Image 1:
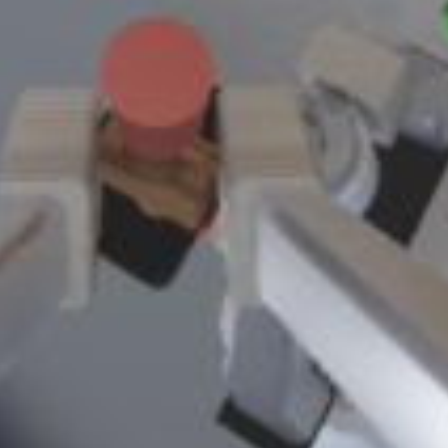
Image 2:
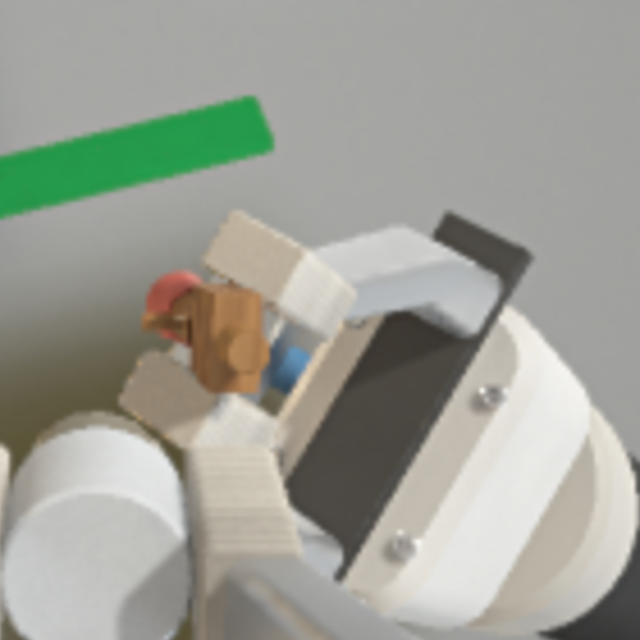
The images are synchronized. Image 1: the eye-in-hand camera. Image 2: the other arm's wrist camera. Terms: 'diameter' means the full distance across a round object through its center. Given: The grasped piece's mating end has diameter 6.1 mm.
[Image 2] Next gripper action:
Tilt the grasped piece's rear end 9.7° right and 8.6° to the near side, pivoting on its tip. Shift the grasped piece 22 mm left and 3 mm to the far side. Then push it straight in.
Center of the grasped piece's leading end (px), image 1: (159, 195)
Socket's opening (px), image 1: (300, 132)
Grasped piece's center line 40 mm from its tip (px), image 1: (157, 96)
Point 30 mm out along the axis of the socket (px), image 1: (271, 72)
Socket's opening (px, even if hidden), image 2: (96, 478)
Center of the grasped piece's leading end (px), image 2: (249, 352)
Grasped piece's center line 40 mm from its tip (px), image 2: (188, 312)
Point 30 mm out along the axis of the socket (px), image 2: (96, 387)
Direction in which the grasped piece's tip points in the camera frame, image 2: [0.14, 0.02, -0.99]
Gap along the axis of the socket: 26 mm
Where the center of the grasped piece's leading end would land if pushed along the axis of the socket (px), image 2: (274, 427)
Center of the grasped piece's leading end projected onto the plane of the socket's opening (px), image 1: (197, 234)
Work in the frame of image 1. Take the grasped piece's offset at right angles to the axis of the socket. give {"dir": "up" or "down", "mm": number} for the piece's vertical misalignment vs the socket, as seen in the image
{"dir": "down", "mm": 14}
